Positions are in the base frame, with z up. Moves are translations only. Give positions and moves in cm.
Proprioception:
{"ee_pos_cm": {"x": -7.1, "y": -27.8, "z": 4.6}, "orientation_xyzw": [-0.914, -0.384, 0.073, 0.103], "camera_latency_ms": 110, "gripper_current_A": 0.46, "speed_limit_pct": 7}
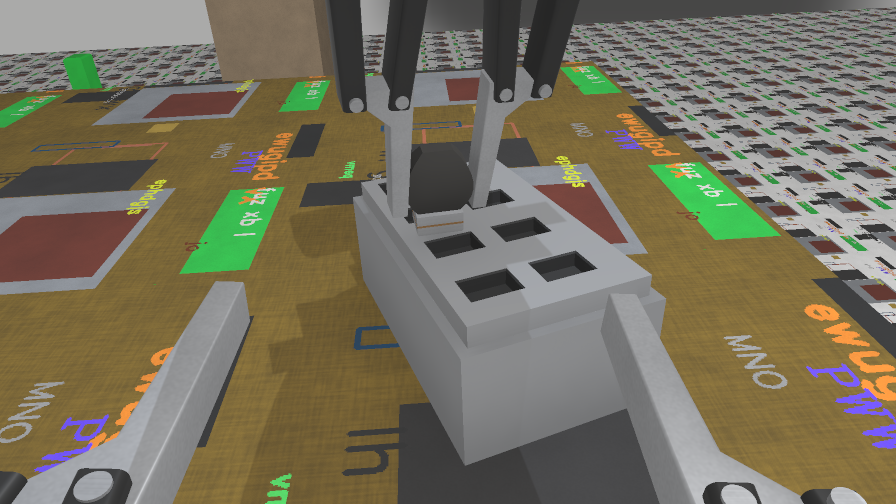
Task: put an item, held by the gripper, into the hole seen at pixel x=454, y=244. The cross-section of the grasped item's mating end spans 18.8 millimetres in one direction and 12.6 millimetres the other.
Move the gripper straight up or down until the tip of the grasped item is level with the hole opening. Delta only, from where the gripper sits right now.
{"x": 0.0, "y": 0.0, "z": -0.5}
